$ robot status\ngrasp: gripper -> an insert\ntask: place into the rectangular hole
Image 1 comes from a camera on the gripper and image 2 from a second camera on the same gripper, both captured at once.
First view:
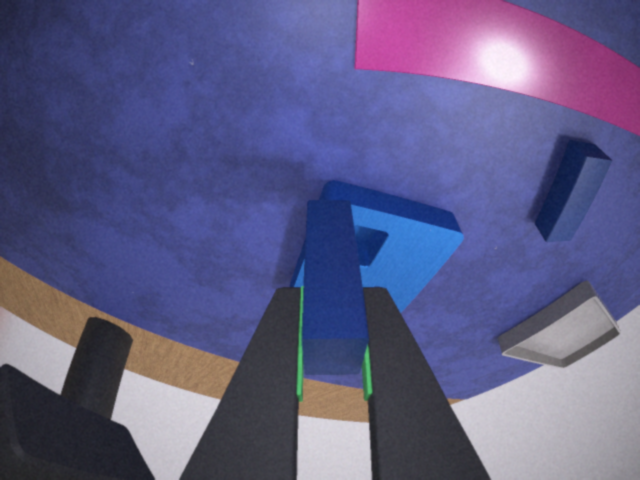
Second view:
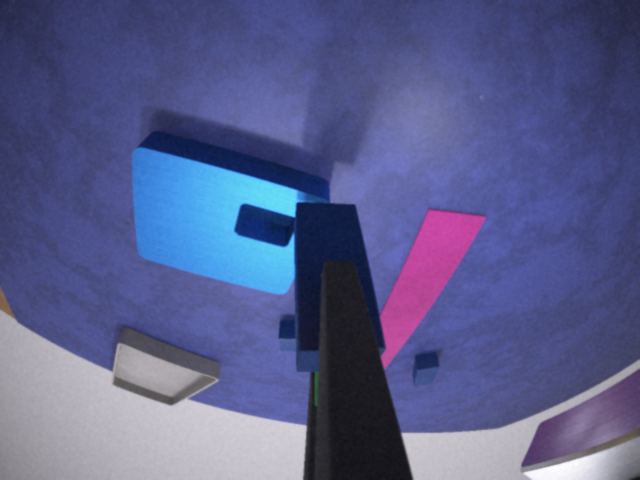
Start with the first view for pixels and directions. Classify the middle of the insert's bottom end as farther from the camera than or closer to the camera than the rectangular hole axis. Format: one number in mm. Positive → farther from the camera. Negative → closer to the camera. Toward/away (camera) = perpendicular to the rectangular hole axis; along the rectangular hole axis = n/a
-23.3

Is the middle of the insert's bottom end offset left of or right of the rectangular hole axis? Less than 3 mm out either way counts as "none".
Left

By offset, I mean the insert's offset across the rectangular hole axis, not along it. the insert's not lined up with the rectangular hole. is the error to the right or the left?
to the left

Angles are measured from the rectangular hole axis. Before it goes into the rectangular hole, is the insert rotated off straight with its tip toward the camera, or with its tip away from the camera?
It's rotated with its tip away from the camera.

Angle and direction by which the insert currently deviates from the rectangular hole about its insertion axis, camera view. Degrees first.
16° counterclockwise

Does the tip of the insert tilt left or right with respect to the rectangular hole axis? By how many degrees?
1° left
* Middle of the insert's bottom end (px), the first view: (328, 223)
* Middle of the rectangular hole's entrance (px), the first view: (360, 247)
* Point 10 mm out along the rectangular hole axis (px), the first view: (362, 265)
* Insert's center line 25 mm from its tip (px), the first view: (330, 278)
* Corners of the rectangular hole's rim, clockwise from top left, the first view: (350, 224), (389, 233), (368, 267), (332, 261)
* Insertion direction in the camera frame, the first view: [0.01, -0.71, 0.70]
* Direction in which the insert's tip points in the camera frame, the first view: [-0.01, -0.67, 0.75]
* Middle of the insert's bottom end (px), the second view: (324, 219)
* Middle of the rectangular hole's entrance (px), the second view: (265, 226)
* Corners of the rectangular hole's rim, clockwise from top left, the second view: (241, 202), (299, 219), (286, 248), (233, 233)
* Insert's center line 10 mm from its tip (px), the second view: (326, 240)
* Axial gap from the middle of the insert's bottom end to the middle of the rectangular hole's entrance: 9.2 mm
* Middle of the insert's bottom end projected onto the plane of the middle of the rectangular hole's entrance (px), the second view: (323, 202)
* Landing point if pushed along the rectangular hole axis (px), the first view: (328, 207)

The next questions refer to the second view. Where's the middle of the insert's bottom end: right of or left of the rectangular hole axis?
Right

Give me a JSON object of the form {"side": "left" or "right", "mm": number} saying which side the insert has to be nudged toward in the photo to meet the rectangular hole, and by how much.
{"side": "left", "mm": 21.4}
